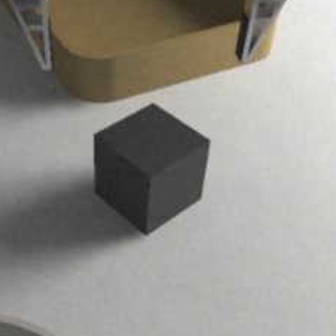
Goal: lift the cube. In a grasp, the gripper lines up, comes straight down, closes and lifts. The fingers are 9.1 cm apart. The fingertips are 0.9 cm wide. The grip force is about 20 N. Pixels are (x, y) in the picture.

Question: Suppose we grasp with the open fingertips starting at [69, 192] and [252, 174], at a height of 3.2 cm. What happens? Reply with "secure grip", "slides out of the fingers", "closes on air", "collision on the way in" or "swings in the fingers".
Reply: slides out of the fingers
